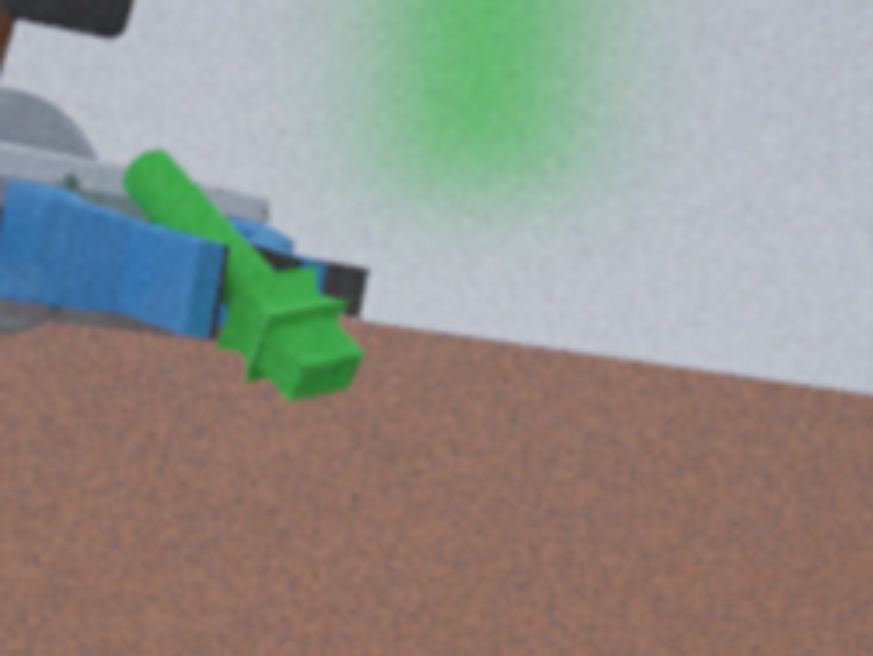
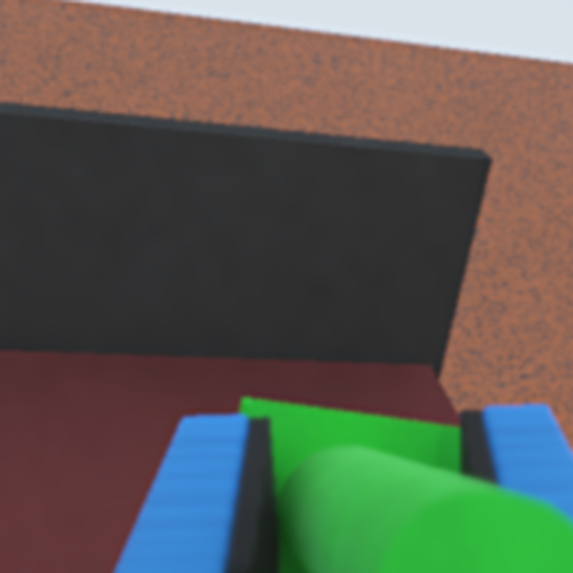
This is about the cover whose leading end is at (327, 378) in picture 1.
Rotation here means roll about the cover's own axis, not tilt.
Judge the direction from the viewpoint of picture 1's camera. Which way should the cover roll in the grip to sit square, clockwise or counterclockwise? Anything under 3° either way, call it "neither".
Clockwise
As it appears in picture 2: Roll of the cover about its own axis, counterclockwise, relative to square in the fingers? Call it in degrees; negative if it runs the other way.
-10
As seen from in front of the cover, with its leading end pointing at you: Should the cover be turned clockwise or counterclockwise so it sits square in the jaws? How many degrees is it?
Clockwise, 10°
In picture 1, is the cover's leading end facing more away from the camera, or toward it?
Toward
